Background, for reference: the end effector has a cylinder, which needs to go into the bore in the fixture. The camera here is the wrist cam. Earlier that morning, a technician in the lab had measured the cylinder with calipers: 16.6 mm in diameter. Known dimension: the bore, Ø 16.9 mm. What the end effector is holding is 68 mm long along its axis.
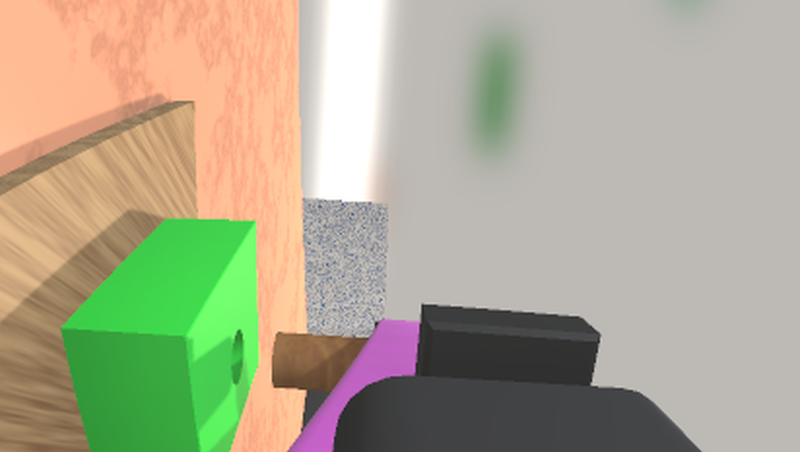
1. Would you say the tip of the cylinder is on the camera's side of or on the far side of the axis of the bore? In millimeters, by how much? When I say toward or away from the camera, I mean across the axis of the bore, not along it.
Unclear from this view: probably between 3.0 mm to the camera's side and 9.0 mm to the far side. I'd look again from closer, or from another side.
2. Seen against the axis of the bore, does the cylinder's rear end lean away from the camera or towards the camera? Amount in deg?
0°
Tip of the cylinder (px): [276, 359]
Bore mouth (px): [237, 357]
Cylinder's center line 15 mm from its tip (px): [326, 363]
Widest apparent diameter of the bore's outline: 56 px
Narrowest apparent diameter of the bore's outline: 11 px
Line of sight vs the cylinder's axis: 82°
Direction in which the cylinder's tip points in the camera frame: [-1.00, -0.07, -0.02]
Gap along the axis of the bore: 11.7 mm
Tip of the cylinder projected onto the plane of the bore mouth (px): [237, 357]
